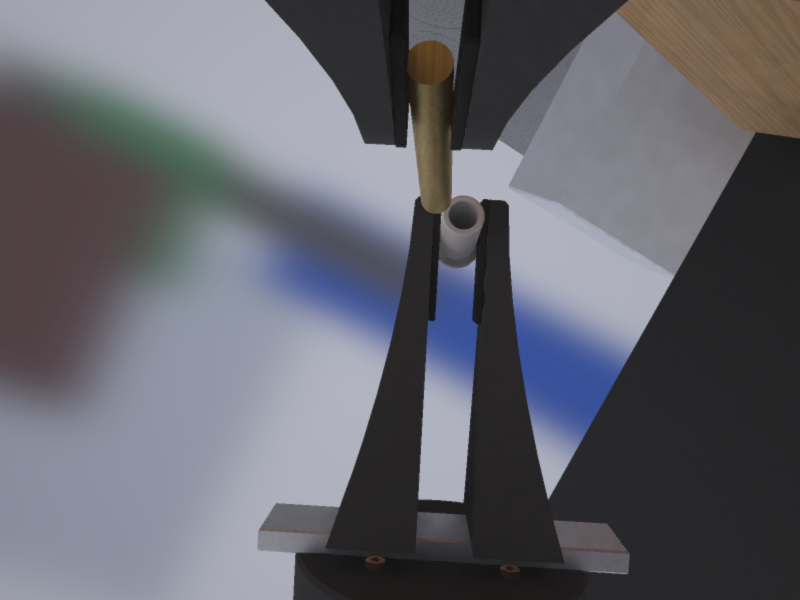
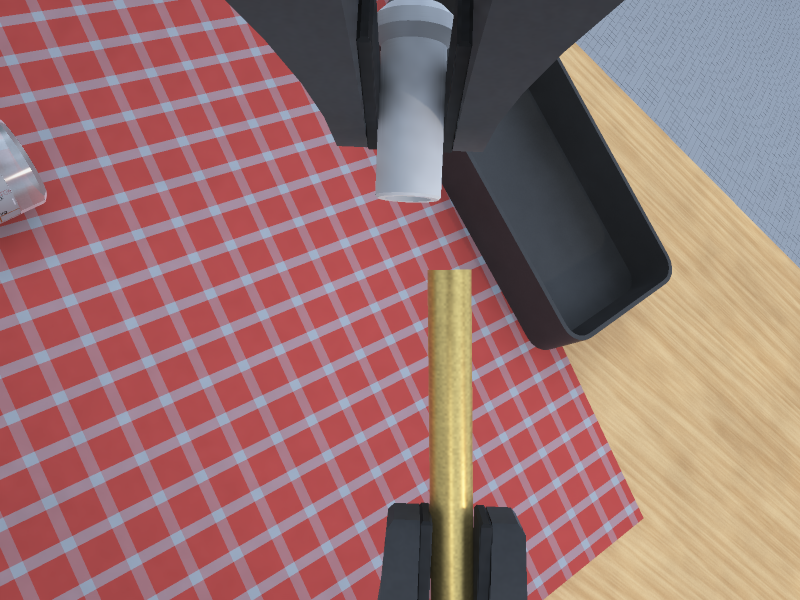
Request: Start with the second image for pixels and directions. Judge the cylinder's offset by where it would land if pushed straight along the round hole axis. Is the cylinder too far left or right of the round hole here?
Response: right

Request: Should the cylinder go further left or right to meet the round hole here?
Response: left

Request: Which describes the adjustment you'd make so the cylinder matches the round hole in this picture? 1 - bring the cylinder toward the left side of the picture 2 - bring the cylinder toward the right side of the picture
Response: 1

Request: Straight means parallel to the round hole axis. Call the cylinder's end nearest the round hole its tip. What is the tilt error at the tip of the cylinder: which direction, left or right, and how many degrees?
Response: Left, 3°

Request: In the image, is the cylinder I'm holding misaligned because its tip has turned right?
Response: No
